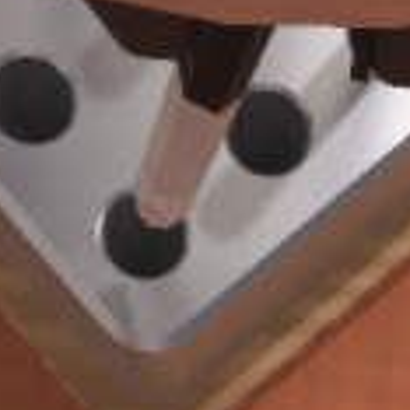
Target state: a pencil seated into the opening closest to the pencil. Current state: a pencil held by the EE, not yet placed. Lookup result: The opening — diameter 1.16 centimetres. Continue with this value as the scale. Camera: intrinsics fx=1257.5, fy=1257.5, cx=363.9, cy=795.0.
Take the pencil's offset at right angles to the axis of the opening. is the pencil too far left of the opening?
no
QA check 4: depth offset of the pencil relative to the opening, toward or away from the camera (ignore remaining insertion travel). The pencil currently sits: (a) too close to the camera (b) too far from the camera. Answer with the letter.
a
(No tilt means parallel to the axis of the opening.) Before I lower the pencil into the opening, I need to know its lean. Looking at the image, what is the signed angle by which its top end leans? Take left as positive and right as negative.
-10°
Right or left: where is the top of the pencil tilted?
right
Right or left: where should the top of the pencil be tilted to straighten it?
left
